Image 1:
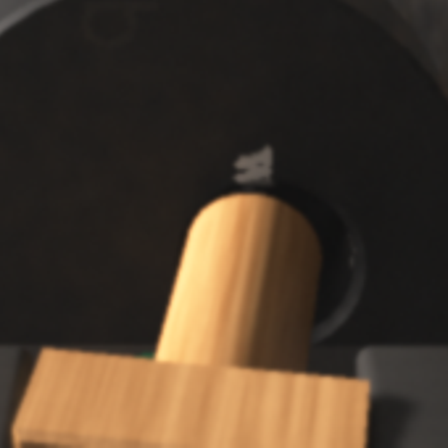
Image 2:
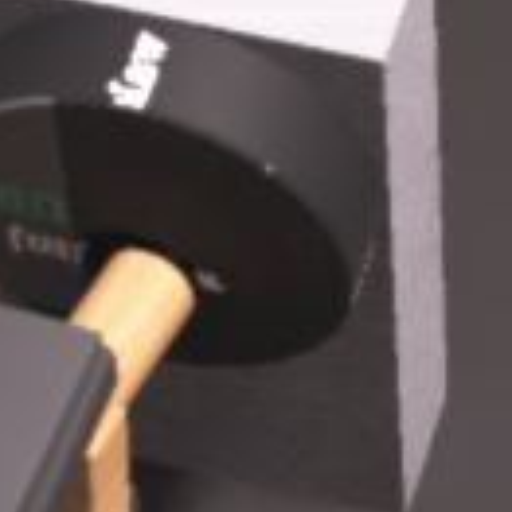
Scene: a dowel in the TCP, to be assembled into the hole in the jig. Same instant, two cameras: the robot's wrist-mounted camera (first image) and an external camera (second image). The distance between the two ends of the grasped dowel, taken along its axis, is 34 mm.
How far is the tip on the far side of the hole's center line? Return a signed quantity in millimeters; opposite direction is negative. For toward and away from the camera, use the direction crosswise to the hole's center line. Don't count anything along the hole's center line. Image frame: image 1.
-3

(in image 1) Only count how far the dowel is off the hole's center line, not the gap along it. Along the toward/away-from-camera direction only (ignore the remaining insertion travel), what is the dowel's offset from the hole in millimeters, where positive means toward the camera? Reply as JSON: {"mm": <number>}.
{"mm": 3}

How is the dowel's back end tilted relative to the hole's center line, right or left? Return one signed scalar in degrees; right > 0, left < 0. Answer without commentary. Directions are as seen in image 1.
-9

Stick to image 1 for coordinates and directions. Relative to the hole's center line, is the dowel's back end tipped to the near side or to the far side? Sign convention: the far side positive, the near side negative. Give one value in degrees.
8

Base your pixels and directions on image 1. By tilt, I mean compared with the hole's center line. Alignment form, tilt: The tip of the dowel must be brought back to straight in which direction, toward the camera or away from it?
The tip must be brought back 8° away from the camera.

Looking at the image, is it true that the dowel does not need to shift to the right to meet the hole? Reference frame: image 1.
No

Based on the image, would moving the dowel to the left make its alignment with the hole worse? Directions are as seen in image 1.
Yes

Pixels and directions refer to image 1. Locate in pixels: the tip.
(254, 251)

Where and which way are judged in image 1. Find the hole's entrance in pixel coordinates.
(270, 266)

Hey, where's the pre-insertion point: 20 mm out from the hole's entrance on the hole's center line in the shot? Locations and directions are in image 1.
(281, 401)

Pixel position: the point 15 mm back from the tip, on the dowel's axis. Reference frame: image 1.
(229, 375)

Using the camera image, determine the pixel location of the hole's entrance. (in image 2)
(136, 272)

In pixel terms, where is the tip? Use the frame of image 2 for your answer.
(150, 286)

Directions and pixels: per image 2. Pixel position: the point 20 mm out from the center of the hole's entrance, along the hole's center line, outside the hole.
(83, 409)

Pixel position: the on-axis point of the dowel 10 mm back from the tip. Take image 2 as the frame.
(111, 343)

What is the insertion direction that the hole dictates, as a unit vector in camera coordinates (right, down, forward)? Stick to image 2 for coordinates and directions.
[0.26, -0.80, 0.54]

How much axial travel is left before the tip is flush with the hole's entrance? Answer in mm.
2 mm

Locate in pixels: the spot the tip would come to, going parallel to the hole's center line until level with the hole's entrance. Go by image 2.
(156, 270)

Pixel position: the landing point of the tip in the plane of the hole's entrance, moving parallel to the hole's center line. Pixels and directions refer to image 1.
(253, 238)
